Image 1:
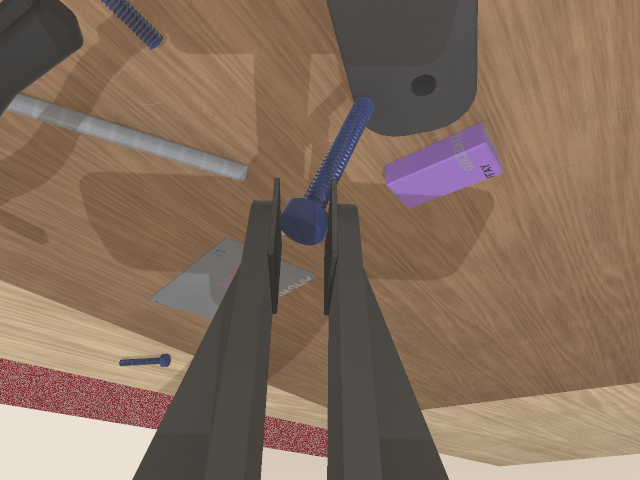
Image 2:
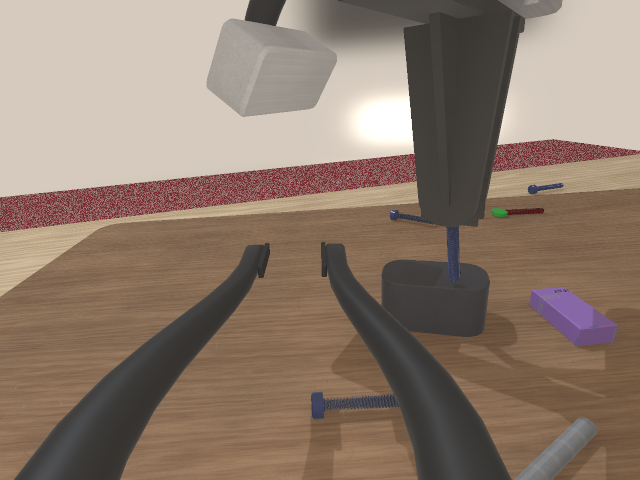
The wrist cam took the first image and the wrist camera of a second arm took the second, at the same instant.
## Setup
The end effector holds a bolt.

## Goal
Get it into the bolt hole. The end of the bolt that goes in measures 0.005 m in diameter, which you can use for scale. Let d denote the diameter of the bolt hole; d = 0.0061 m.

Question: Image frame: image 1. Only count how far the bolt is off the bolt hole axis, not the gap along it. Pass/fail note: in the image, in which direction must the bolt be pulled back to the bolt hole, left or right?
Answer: Right
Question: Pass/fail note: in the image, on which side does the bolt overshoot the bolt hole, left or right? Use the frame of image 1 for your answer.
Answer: Left
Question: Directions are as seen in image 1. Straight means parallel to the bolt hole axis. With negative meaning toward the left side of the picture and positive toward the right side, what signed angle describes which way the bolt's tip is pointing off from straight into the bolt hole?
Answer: +20°
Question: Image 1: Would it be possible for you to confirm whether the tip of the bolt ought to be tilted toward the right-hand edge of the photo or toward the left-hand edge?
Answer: It ought to be tilted toward the left-hand edge.
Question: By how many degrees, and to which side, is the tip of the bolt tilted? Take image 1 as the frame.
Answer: 20° to the right
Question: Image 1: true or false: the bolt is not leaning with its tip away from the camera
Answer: false
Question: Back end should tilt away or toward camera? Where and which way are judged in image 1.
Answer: away
